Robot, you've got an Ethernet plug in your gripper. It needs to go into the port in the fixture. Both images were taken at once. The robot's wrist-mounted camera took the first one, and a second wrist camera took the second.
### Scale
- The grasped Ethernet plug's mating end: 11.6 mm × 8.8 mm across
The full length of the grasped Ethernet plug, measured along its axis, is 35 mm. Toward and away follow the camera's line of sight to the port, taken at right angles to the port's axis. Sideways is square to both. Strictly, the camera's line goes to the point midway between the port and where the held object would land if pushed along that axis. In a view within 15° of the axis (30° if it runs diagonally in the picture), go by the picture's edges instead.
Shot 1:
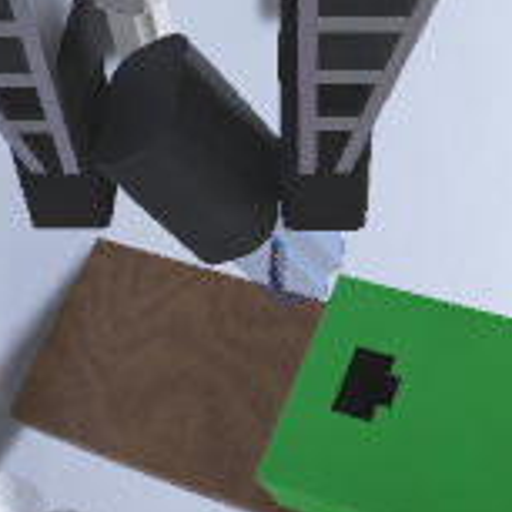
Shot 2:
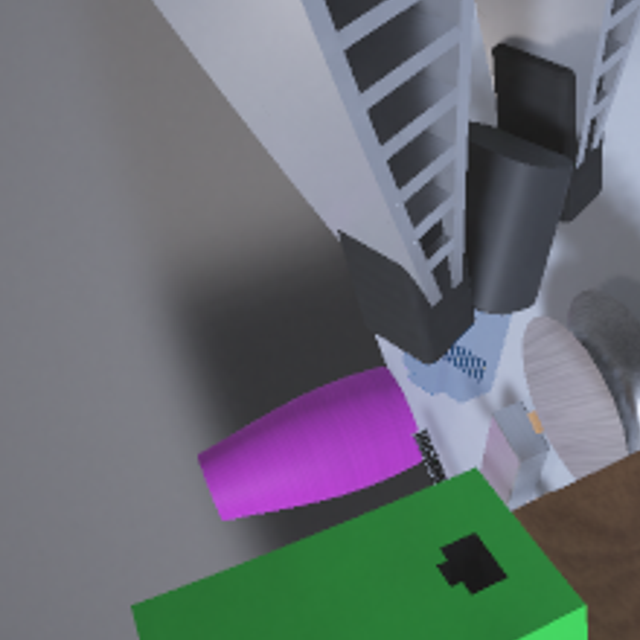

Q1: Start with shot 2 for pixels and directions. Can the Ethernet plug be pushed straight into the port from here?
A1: Not yet. Swing the Ethernet plug's back end 20 degrees to the left and 8 degrees nearer to the camera, pivoting on its tip. Twist it 22 degrees clockwise, as seen from its back end. Move the Ethernet plug 1 mm to the left. Then slide it straight in.
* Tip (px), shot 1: (308, 265)
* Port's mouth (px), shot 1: (363, 383)
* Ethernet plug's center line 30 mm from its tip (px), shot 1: (167, 125)
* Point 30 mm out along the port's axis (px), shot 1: (329, 305)
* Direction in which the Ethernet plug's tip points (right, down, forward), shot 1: [0.52, 0.56, 0.64]
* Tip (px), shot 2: (446, 379)
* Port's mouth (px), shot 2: (473, 562)
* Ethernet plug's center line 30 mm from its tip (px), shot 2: (496, 180)
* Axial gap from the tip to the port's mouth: 41 mm
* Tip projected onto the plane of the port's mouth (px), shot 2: (476, 560)
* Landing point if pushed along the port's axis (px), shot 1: (359, 382)
